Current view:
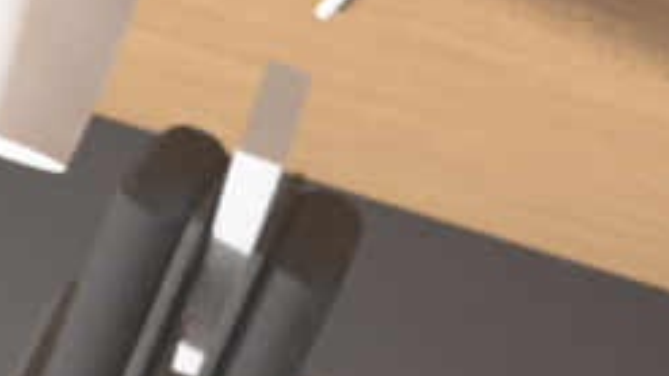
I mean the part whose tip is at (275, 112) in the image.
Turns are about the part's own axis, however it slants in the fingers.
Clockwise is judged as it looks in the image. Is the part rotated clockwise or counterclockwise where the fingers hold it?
counterclockwise
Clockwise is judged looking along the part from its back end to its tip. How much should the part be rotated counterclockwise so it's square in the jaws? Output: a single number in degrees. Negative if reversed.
7
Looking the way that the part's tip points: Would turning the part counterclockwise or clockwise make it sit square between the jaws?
counterclockwise
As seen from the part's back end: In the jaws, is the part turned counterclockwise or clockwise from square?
clockwise
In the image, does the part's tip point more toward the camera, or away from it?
toward
